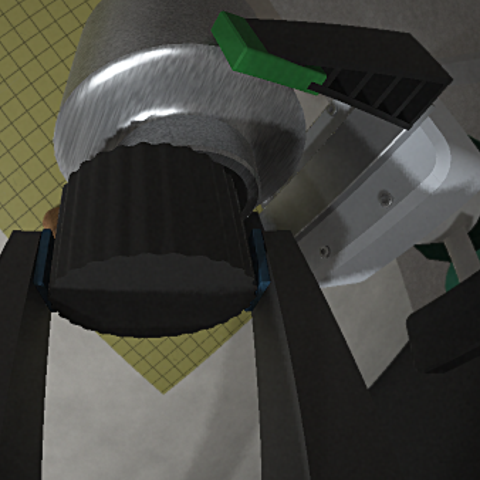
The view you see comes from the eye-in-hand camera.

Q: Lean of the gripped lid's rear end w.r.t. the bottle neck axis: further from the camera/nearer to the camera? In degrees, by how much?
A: Nearer, 1 degree
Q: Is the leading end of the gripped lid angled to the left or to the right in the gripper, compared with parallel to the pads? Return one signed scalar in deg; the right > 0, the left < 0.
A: -2
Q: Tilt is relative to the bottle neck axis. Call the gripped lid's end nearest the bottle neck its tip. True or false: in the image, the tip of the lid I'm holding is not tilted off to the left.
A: False
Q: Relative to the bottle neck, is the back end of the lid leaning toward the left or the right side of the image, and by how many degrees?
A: Toward the right side, 2 degrees
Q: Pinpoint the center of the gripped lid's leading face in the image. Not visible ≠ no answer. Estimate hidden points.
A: (149, 207)
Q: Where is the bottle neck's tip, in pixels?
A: (185, 202)
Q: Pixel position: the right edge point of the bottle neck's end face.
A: (257, 199)
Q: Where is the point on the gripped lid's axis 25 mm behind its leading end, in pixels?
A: (152, 292)
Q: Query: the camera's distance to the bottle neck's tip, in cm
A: 10.4 cm
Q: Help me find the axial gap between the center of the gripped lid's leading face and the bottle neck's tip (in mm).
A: 1 mm
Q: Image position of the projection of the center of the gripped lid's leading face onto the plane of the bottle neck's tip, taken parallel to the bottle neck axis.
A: (149, 204)
